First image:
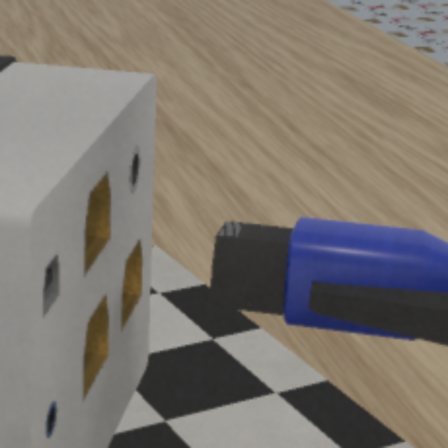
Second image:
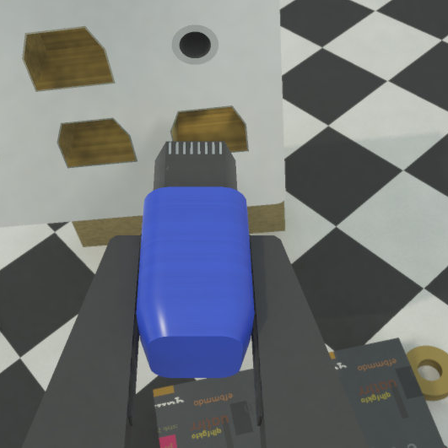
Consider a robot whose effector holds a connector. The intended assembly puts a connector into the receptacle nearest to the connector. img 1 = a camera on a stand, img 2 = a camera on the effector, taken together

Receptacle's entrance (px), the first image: [132, 281]

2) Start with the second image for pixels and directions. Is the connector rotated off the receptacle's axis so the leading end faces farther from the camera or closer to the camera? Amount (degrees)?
0 degrees

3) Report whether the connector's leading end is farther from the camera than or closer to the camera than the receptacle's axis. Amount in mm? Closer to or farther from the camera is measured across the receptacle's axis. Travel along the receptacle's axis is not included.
Closer, 8 mm
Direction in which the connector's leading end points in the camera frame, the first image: [-0.97, -0.10, 0.22]

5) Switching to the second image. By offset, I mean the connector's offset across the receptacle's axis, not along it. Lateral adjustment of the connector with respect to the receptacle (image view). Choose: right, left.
Right

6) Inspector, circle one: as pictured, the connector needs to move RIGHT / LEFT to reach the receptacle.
Right
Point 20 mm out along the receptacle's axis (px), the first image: [226, 293]
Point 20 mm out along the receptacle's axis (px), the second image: [209, 193]
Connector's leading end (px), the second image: [195, 164]
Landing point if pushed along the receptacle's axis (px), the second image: [195, 107]
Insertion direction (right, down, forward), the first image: [-0.97, -0.09, 0.22]
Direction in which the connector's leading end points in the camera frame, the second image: [0.00, -0.78, 0.63]
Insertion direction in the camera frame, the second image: [0.00, -0.78, 0.63]

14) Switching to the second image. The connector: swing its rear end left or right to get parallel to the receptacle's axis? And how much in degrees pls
0 degrees
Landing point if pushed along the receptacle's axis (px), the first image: [130, 250]
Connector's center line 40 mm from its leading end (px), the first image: [419, 284]
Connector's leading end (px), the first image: [218, 260]
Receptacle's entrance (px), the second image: [208, 132]

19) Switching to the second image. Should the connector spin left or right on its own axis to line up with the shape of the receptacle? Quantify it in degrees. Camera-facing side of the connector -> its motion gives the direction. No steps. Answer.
Left, 8 degrees

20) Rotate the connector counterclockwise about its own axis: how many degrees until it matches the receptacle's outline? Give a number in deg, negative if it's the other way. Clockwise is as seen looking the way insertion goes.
8
